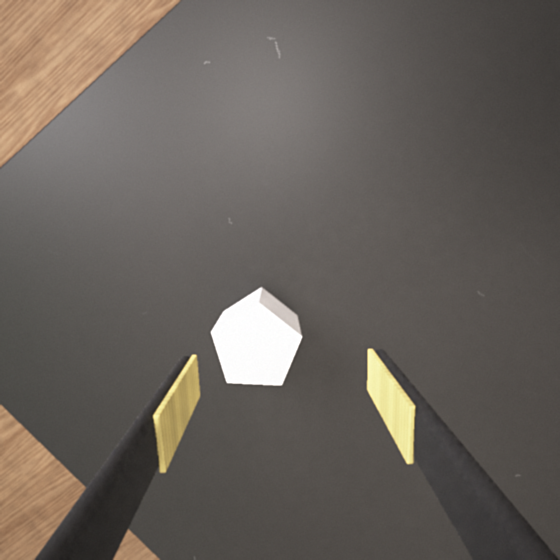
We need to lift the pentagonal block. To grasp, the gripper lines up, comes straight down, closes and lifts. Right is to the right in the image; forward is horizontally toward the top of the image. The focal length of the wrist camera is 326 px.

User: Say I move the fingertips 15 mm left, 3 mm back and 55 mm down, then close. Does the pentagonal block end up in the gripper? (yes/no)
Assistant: yes
